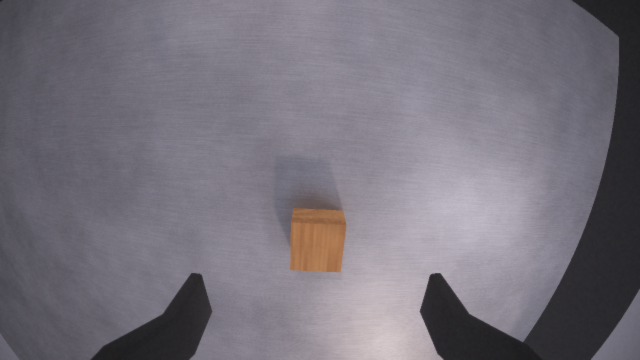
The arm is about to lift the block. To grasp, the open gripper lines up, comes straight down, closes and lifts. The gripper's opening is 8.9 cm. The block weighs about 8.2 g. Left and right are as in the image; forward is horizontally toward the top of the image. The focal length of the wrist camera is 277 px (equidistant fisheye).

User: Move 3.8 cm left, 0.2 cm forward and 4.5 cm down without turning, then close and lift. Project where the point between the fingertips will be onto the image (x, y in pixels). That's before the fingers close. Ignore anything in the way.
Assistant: (245, 238)

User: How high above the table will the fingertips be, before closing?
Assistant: 1.2 cm

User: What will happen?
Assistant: A finger hits the block on the way in.
